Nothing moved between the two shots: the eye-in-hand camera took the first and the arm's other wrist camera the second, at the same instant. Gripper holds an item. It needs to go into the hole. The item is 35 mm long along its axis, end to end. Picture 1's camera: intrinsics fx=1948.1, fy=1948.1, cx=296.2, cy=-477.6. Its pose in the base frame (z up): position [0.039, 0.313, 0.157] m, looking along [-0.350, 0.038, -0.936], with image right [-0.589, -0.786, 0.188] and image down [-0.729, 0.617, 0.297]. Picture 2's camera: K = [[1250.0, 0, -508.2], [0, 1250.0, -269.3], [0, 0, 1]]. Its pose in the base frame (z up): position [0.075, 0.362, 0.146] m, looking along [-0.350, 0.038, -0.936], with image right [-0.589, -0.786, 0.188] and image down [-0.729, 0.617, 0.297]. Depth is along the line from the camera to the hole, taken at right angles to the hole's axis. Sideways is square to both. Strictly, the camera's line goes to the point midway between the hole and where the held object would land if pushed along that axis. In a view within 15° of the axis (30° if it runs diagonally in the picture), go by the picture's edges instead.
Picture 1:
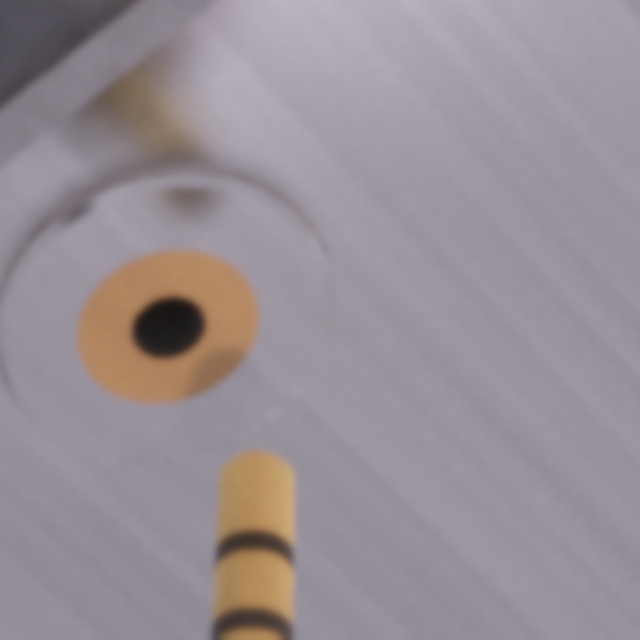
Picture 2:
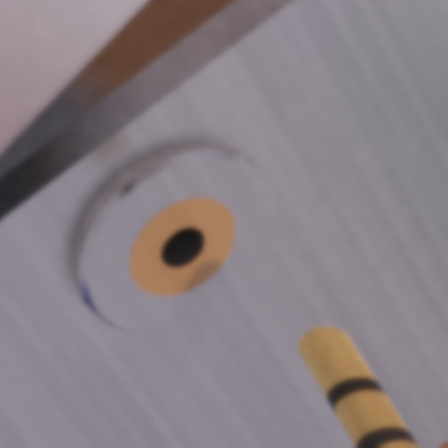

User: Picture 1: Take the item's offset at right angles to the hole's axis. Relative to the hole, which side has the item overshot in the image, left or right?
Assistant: Right
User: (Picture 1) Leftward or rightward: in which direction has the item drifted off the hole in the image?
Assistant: Rightward
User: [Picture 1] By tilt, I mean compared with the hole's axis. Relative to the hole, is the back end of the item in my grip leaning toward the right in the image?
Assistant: No
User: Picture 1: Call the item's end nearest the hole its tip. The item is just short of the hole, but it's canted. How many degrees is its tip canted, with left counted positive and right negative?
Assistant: -13°
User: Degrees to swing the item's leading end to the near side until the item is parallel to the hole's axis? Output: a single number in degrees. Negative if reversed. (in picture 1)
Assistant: -11
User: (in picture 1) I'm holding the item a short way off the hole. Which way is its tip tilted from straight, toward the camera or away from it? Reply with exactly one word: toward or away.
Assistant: toward
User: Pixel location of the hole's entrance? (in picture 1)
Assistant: x=168, y=327
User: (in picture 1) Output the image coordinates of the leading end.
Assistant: x=256, y=466
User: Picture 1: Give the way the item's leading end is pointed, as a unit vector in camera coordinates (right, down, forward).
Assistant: [0.01, -0.50, 0.87]
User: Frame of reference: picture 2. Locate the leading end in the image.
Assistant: x=318, y=336
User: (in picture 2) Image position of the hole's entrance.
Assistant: x=182, y=247
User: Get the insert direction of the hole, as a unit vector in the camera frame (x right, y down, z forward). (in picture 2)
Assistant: [-0.19, -0.30, 0.94]
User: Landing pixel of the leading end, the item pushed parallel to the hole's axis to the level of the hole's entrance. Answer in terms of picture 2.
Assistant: x=214, y=239
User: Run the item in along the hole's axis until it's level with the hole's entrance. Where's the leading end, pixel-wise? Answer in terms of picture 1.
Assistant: x=222, y=315
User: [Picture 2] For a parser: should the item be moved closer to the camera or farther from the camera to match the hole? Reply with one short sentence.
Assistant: It should be moved closer to the camera.
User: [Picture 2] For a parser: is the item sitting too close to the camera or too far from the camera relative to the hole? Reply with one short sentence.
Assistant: It is too far from the camera.
